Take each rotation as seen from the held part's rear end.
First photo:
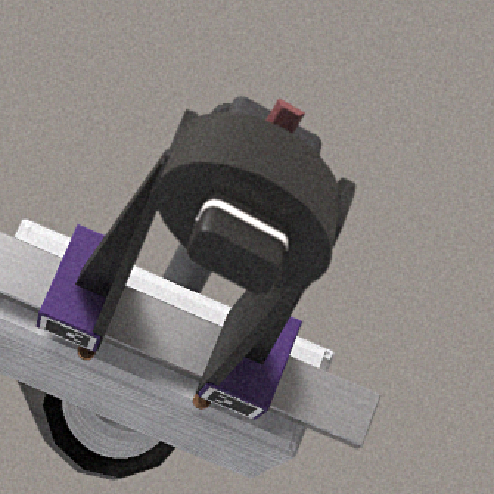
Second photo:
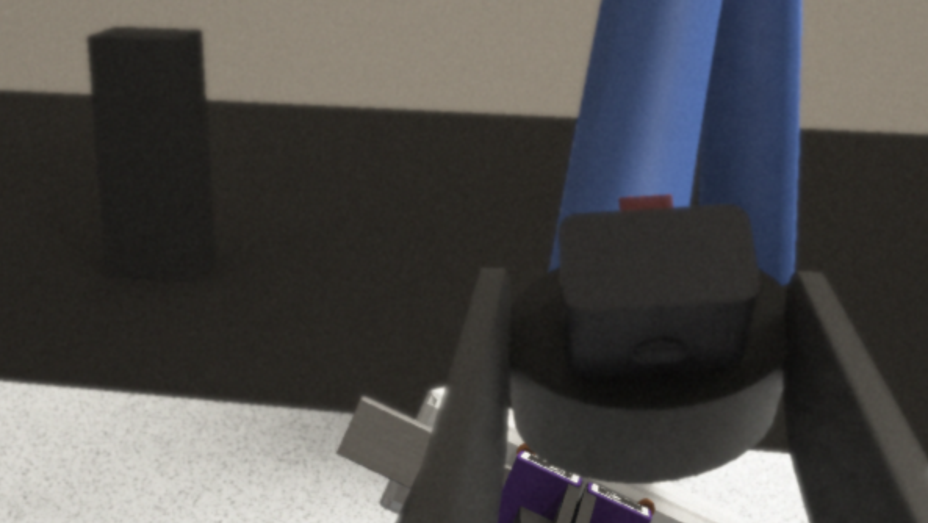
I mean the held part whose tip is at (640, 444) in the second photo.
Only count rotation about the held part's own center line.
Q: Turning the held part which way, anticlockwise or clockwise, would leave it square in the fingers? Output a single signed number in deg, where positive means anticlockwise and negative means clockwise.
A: -5
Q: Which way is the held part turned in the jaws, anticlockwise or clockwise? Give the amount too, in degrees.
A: anticlockwise, 5°
